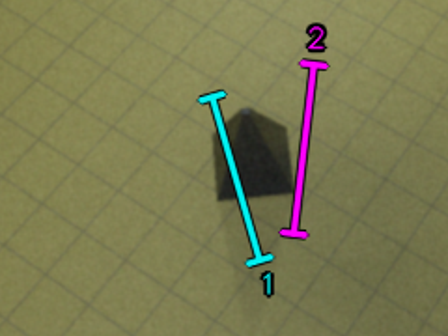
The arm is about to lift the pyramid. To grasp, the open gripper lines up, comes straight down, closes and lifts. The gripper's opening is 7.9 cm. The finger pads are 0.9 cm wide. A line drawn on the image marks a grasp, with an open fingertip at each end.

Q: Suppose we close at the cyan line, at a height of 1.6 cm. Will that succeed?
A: Yes.
